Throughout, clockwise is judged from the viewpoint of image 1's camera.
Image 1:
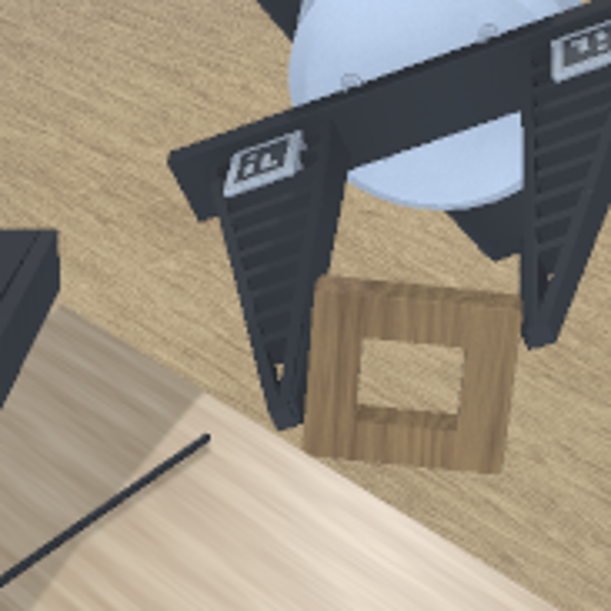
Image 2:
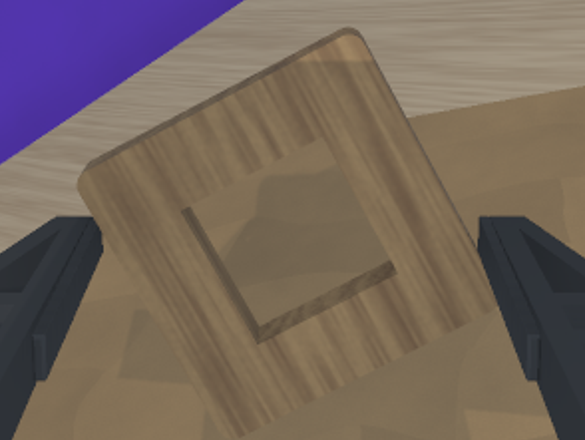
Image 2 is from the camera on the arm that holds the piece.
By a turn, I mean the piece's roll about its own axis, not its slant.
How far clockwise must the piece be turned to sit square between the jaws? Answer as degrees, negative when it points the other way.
-28

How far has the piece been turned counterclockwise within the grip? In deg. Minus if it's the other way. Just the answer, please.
-28

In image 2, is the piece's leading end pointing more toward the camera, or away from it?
Away
